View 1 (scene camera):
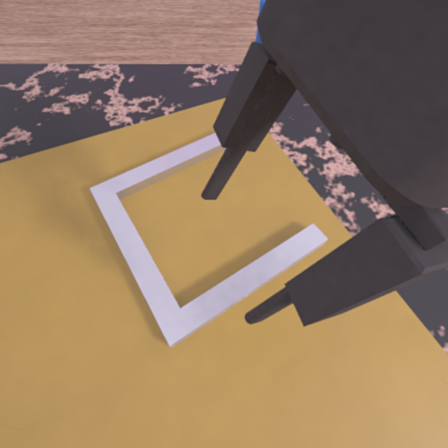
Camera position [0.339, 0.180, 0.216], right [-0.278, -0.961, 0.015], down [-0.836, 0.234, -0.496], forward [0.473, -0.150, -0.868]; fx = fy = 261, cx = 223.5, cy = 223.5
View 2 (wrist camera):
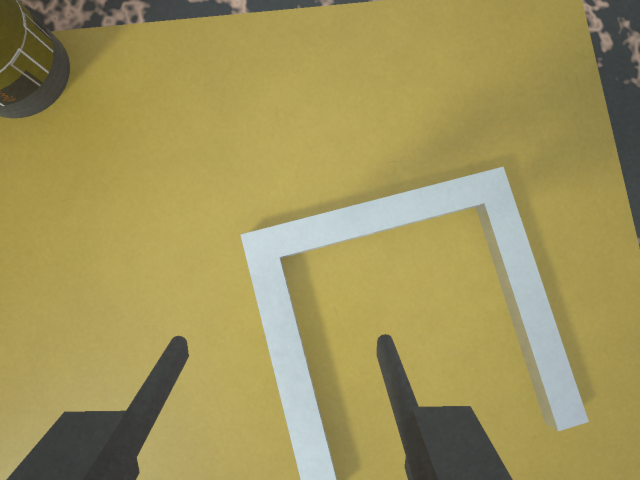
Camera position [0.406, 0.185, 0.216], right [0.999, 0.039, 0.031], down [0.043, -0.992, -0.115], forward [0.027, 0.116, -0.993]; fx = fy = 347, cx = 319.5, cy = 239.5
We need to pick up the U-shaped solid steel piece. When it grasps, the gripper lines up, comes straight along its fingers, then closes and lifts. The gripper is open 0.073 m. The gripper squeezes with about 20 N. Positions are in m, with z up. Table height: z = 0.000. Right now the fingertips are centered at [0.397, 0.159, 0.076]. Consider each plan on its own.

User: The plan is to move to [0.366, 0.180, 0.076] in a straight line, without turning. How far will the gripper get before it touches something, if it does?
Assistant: All the way

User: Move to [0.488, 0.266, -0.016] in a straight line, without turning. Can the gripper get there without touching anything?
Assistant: No

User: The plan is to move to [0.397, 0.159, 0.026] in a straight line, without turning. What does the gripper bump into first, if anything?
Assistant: Nothing

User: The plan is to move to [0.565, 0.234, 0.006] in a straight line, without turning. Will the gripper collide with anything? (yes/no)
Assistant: yes

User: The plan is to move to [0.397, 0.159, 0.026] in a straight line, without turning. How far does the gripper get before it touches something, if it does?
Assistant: All the way
